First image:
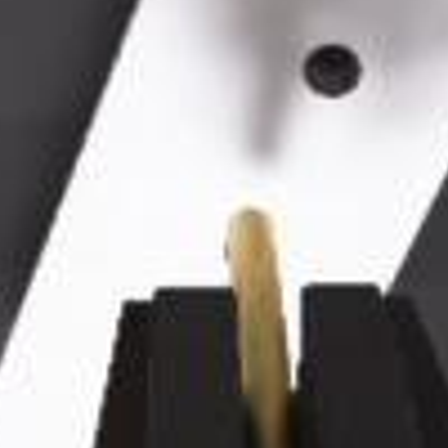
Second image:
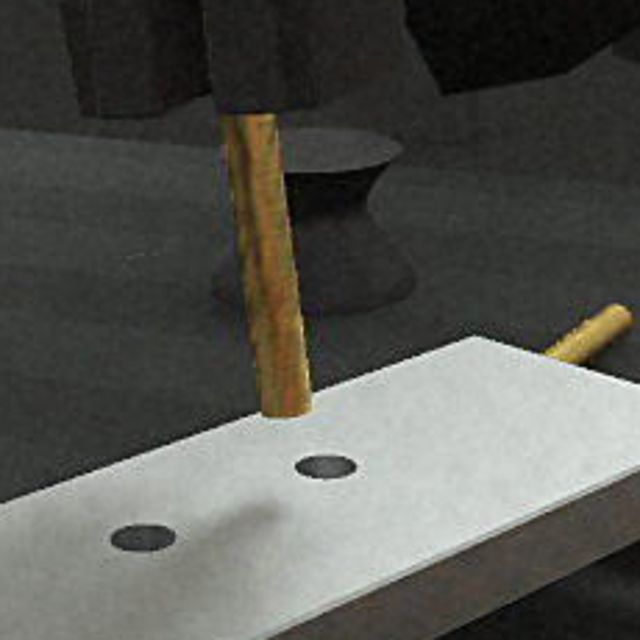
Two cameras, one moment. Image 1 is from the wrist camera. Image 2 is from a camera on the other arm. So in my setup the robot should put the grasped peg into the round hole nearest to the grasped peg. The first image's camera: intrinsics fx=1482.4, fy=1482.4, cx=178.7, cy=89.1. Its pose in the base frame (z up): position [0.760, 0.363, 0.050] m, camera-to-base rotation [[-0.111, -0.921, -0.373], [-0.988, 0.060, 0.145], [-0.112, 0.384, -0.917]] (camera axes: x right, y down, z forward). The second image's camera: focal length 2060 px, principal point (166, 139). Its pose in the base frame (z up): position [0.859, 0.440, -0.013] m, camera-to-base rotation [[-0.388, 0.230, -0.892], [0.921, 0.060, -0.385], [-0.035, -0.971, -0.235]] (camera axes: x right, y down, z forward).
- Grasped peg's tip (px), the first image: (250, 228)
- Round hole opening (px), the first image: (250, 252)
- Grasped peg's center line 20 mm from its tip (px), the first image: (259, 333)
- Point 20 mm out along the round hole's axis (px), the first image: (236, 353)
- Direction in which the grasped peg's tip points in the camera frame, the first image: [0.00, -0.38, 0.93]
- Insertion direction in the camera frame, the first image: [0.11, -0.38, 0.92]
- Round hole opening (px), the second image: (326, 466)
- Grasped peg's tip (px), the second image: (286, 410)
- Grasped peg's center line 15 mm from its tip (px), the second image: (266, 253)
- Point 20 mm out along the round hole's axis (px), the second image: (322, 268)
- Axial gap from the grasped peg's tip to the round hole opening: 8.4 mm
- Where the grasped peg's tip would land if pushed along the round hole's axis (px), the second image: (288, 494)
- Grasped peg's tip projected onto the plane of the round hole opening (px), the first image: (255, 191)
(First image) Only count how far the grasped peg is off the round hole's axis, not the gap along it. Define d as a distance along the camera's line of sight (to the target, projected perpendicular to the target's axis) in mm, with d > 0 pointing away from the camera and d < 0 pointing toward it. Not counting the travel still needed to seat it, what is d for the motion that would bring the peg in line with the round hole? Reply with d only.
7.4
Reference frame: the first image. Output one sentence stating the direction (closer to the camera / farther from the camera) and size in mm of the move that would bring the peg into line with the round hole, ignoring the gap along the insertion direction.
Move it 7.4 mm farther from the camera.
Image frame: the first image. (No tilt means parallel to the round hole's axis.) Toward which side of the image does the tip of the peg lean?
Left
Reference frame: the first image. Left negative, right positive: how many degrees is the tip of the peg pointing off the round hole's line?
-6°
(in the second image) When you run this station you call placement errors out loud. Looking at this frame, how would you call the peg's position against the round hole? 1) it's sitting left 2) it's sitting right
1
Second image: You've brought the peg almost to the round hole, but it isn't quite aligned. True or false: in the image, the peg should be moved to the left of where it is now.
False
